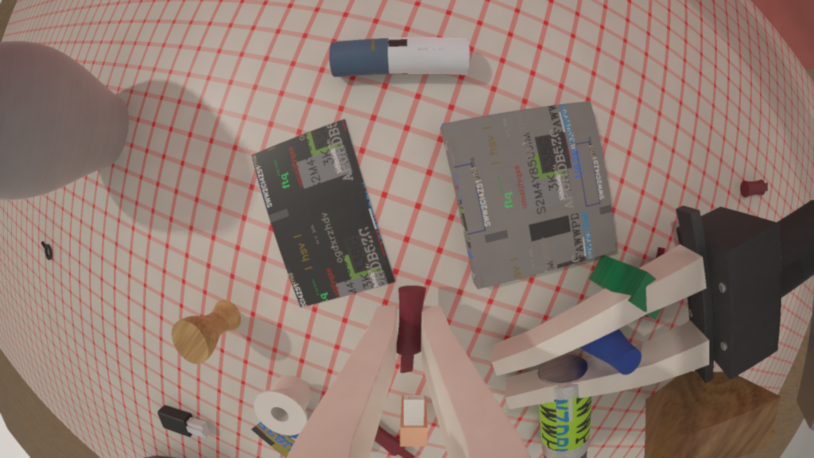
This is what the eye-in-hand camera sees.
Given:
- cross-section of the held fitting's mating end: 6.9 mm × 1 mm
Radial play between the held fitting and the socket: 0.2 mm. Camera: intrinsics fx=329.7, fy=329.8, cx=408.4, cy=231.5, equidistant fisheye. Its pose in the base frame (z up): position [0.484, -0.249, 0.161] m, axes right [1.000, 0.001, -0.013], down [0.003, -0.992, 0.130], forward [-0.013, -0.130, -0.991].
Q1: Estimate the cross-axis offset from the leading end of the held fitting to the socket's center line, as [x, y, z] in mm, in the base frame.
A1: [3.5, 0.0, 0.3]
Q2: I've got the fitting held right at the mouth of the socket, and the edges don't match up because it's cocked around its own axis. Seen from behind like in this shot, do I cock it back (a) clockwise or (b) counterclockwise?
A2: a
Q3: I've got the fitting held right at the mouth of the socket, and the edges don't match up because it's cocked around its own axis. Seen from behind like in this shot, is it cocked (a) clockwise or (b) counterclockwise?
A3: b
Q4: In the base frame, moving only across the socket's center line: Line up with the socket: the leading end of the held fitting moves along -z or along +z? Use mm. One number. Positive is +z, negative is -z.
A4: 0.3
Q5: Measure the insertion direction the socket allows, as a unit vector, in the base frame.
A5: [0.00, -1.00, 0.00]
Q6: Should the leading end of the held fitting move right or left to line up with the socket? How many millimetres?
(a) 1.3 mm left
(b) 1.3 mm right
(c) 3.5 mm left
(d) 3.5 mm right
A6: d
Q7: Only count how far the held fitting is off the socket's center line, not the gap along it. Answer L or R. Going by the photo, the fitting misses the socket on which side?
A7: L
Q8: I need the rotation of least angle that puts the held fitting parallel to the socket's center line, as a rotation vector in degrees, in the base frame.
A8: [0, 0, 3]
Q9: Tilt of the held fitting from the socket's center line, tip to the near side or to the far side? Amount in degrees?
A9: Far side, 0.1°
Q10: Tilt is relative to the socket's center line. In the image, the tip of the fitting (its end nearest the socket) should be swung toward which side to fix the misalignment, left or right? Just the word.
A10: right
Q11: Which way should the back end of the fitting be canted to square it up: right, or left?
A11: It should be canted left.
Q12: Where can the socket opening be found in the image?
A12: (414, 397)
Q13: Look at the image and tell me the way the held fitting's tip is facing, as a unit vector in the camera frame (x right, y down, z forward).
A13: [-0.06, 0.99, 0.13]
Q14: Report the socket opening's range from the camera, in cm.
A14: 16.9 cm
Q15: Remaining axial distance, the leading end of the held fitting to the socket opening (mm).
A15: 15.1 mm
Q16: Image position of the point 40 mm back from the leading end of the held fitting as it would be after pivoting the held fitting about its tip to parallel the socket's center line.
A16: (406, 293)
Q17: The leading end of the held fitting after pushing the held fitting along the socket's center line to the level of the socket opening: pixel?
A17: (406, 397)
